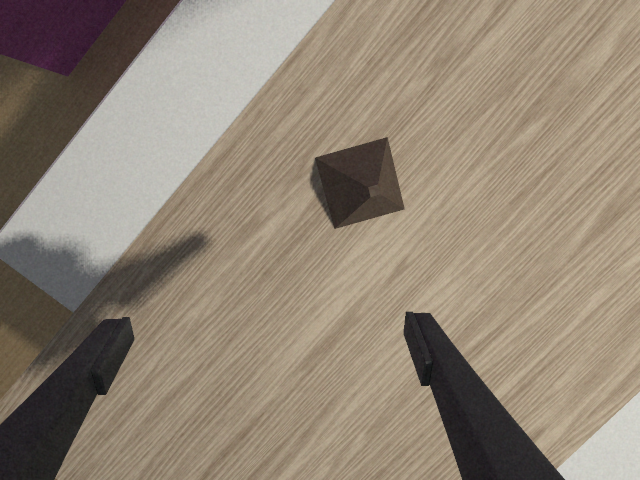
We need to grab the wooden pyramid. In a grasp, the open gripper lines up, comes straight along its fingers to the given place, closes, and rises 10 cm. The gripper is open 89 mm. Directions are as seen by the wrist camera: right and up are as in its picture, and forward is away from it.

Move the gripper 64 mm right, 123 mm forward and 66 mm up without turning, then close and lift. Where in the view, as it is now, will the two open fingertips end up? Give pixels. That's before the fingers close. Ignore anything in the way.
(324, 177) and (469, 176)

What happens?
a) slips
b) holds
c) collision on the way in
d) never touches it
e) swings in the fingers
b

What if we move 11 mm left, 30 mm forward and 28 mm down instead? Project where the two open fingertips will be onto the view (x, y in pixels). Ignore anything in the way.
(137, 382) and (362, 376)

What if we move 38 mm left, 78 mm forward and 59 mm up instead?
(122, 178) and (300, 177)

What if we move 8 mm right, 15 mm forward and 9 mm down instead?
(171, 345) and (417, 339)

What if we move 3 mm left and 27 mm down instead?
(122, 412) and (393, 404)
